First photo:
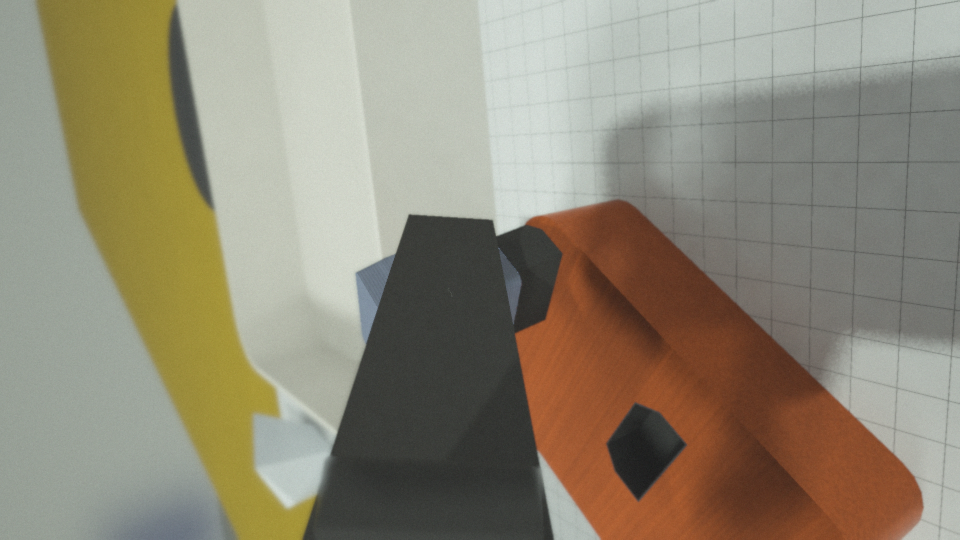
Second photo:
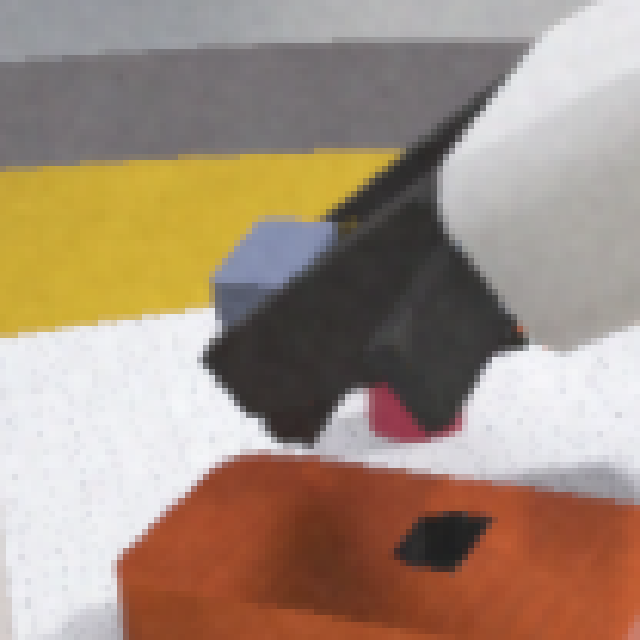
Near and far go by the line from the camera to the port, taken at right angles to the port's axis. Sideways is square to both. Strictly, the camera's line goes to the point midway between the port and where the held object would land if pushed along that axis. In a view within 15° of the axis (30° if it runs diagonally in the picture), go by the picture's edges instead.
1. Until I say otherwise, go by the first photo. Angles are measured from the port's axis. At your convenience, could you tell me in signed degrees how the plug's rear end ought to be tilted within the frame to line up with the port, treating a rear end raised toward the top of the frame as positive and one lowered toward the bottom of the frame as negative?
+5°

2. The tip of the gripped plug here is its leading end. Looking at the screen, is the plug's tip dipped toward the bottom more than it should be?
No

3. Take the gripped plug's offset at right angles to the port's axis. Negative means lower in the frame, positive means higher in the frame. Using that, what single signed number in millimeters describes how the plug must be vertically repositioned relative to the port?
-43 mm

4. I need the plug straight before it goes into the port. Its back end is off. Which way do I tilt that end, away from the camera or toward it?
Toward the camera.

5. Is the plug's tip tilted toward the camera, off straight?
Yes.
